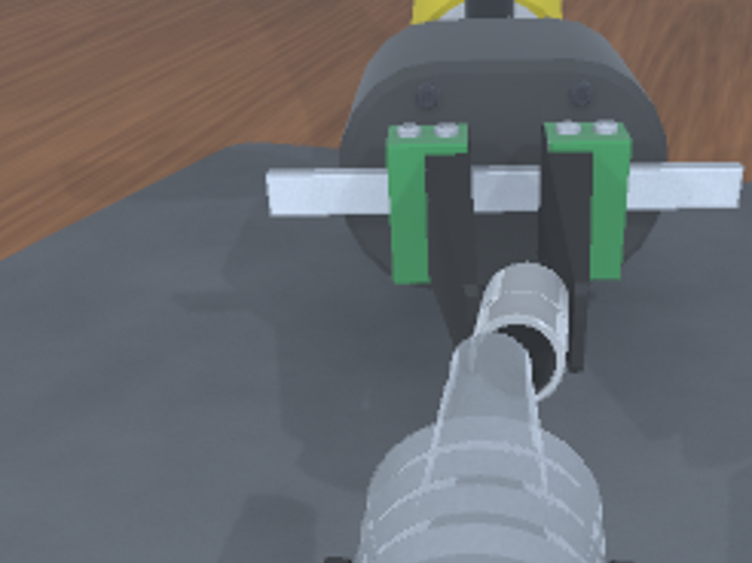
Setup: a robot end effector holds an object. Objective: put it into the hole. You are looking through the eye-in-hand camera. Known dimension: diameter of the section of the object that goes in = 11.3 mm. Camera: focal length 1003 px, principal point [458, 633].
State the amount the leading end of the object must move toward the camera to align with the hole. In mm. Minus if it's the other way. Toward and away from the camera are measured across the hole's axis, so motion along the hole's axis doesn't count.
-6.7

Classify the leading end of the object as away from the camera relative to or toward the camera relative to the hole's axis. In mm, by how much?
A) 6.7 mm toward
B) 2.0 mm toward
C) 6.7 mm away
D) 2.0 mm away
A

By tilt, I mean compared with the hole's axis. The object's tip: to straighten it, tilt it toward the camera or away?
Away, by 4°.

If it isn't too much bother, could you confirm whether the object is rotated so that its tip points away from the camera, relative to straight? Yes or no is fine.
No
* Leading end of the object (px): [491, 367]
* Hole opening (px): [516, 362]
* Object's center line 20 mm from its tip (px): [487, 447]
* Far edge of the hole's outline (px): [510, 395]
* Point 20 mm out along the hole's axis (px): [506, 421]
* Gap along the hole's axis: 17.8 mm
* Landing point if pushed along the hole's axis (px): [501, 317]
